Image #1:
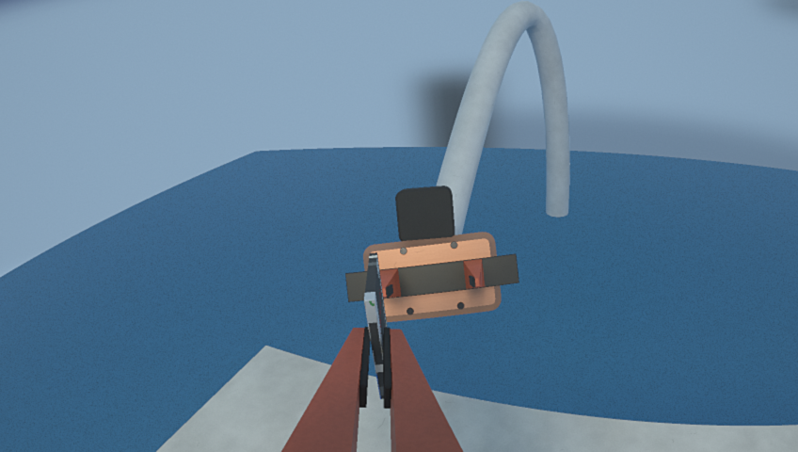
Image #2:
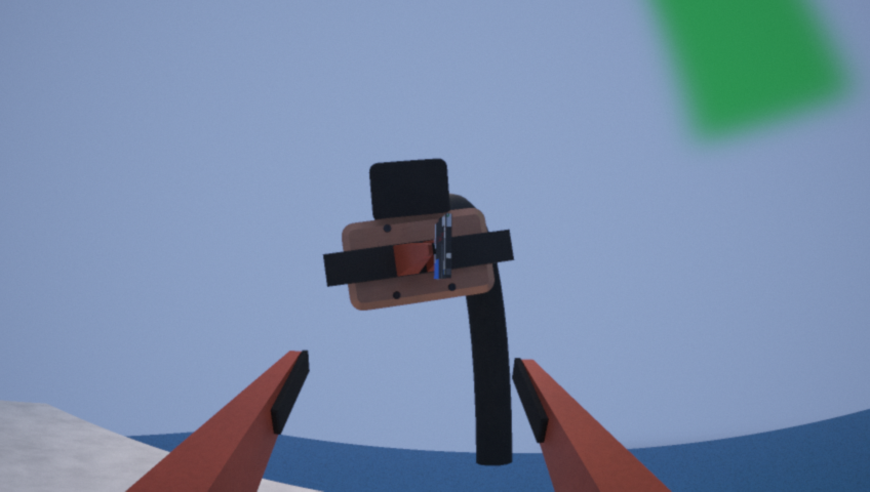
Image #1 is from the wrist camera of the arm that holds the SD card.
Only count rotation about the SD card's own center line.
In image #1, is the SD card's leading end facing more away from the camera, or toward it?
away

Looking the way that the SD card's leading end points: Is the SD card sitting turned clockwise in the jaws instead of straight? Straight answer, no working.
no

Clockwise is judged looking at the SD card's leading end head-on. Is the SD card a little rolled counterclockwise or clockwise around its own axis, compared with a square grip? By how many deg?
9 degrees clockwise

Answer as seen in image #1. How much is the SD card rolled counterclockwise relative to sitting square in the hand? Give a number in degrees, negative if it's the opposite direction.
9
